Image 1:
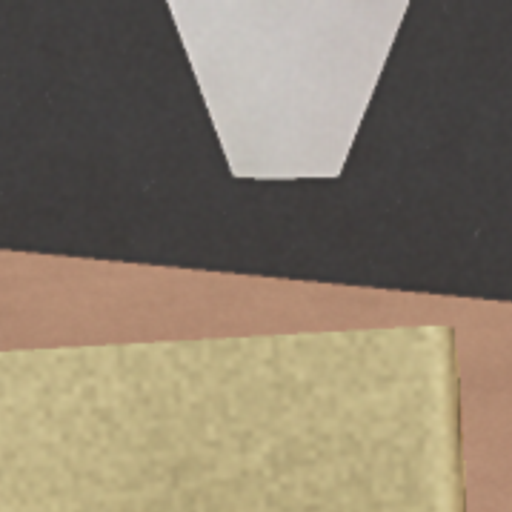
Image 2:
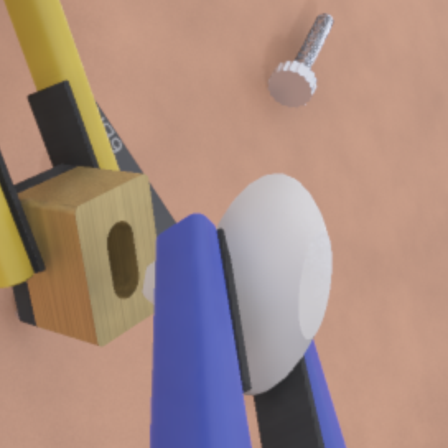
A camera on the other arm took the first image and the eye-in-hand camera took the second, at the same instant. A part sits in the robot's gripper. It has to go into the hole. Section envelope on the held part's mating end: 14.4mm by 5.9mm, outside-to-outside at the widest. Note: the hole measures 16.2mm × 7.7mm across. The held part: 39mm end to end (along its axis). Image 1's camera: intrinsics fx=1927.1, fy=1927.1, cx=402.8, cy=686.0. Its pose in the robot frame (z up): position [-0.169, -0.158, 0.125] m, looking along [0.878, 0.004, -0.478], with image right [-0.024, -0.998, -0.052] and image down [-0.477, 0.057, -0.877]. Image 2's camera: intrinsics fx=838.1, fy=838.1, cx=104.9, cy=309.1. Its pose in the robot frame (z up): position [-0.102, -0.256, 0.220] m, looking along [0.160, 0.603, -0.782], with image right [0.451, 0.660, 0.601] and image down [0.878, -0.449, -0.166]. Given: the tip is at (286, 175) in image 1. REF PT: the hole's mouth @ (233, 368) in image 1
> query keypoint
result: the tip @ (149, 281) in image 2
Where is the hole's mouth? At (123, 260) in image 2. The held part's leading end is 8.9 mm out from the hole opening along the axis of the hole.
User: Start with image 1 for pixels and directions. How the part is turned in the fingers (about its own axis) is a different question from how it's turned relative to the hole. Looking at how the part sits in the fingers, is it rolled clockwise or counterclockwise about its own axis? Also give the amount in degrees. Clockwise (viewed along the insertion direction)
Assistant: Counterclockwise, 22°
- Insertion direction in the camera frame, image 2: [-0.73, -0.20, 0.65]
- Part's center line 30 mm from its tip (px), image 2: (272, 283)
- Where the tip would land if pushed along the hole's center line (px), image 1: (298, 366)

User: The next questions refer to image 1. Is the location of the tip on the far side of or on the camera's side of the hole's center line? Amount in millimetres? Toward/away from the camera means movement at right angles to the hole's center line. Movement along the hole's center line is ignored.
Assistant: Far side, 1 mm

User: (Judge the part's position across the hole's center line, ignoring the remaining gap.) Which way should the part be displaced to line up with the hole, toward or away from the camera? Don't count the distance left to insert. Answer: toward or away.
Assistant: toward

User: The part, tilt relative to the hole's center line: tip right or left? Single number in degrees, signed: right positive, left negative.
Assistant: -4

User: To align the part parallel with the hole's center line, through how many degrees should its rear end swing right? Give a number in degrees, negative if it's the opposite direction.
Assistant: -4

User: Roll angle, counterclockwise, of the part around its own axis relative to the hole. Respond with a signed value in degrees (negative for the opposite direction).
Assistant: -34
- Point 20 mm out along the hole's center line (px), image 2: (205, 278)

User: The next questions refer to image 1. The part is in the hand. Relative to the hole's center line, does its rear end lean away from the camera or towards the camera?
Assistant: Towards

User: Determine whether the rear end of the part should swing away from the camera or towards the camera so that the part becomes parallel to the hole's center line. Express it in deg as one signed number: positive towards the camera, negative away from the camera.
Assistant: -13
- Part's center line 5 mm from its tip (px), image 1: (288, 64)

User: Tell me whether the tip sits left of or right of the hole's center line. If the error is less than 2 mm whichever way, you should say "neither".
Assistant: Right

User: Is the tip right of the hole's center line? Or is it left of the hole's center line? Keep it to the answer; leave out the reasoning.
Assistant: Right
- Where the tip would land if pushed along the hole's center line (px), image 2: (114, 273)
